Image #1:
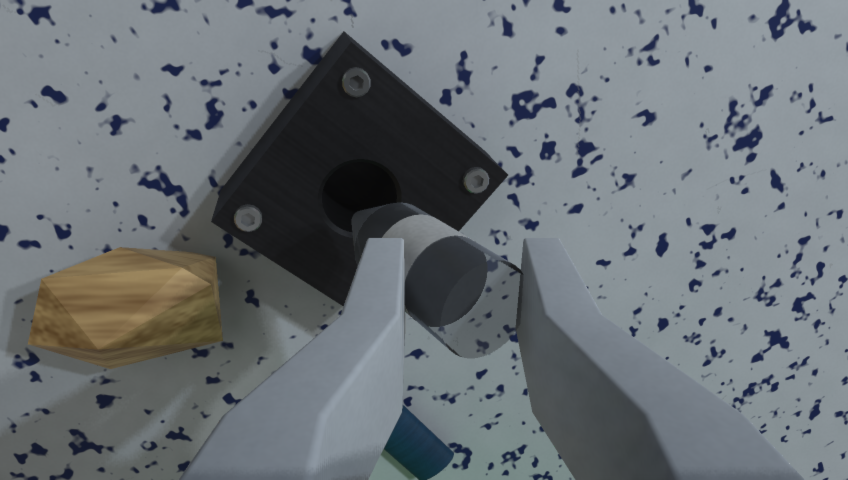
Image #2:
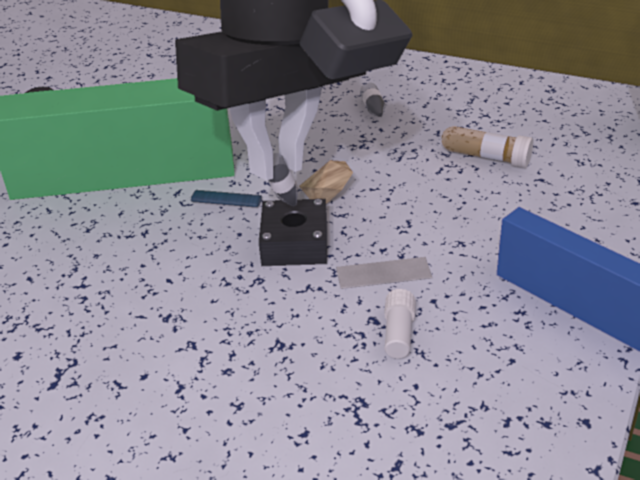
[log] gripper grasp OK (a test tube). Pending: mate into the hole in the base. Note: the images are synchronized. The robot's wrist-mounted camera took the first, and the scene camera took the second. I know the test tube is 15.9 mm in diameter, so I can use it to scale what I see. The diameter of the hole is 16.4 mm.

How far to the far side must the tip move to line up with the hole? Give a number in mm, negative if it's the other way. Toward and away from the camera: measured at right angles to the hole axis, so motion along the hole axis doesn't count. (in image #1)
0.3
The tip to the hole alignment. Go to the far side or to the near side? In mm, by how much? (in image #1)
0.3 mm to the far side
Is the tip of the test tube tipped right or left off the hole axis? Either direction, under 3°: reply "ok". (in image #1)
left
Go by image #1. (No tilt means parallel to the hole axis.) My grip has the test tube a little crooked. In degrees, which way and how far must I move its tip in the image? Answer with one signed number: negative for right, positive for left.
-20°
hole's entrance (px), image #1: [360, 199]
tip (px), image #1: [360, 219]
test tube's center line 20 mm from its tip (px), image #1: [409, 255]
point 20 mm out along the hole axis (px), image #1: [370, 235]
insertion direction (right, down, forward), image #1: [-0.18, -0.39, 0.90]
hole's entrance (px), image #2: [293, 219]
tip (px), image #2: [293, 204]
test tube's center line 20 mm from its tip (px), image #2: [284, 185]
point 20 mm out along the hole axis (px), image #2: [291, 195]
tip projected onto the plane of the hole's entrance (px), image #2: [295, 218]
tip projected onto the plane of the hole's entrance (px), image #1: [355, 199]
